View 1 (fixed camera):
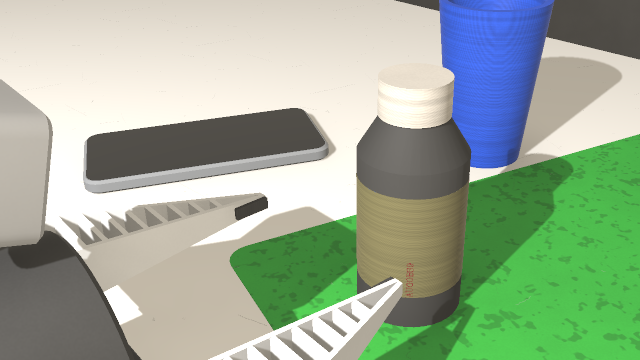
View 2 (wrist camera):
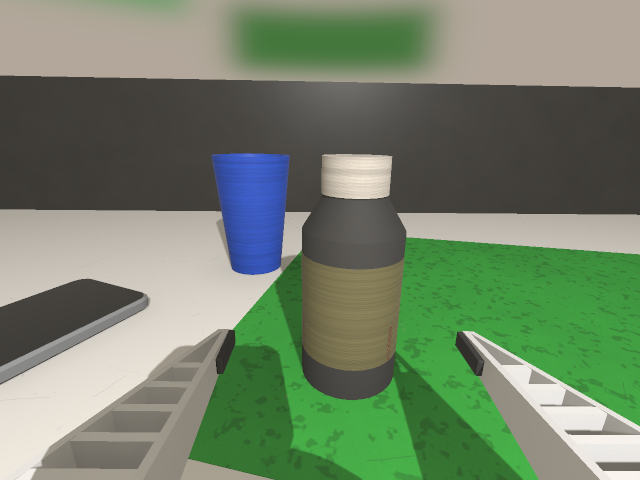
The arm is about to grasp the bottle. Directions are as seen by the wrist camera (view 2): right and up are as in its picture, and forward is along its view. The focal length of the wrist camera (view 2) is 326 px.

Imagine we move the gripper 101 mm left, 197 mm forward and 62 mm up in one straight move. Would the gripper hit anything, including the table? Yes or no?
Yes

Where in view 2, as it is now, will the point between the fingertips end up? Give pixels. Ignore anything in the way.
(221, 207)
